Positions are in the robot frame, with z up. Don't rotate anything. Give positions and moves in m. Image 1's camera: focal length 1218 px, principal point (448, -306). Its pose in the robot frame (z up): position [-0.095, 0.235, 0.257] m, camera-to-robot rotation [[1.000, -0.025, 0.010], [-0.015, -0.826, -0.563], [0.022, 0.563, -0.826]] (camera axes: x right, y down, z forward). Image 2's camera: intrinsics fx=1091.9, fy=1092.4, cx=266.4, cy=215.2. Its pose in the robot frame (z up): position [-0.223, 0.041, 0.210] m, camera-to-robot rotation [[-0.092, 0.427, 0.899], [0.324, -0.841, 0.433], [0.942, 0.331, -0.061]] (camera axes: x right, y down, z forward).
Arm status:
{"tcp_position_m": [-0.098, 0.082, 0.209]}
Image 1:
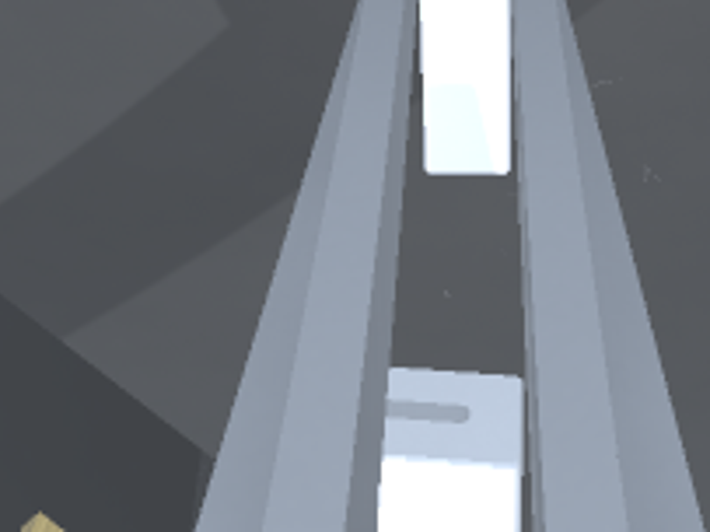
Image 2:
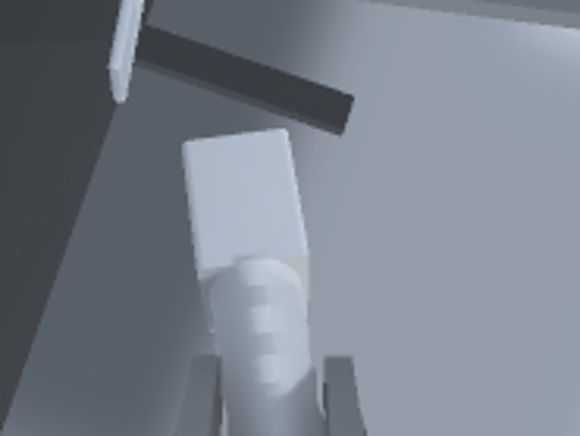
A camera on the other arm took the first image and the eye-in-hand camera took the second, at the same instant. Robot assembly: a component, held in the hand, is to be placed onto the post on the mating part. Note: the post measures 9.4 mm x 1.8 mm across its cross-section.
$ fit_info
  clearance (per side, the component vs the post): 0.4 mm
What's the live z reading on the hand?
0.209
